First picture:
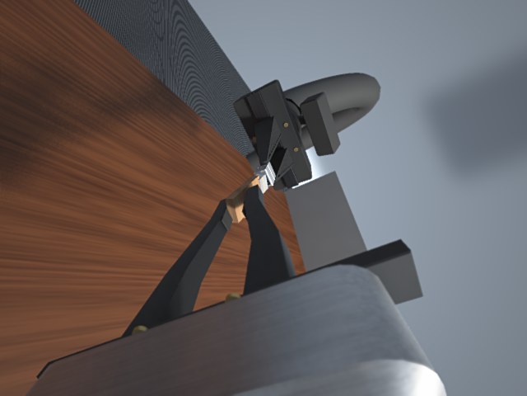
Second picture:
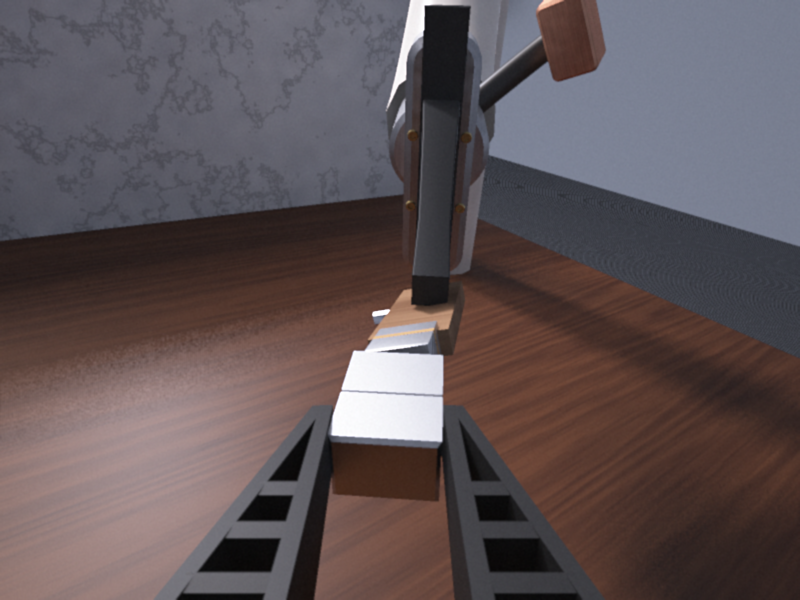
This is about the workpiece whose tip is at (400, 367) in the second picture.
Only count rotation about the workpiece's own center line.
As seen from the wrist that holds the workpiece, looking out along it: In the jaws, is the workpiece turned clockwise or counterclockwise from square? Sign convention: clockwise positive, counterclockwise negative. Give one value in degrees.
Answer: 17

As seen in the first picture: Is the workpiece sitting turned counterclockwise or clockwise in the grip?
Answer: Clockwise

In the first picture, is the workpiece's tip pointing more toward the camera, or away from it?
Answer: Away

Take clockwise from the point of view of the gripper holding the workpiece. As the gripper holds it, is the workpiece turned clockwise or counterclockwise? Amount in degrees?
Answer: 17° clockwise

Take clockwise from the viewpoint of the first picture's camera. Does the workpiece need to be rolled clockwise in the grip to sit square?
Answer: No
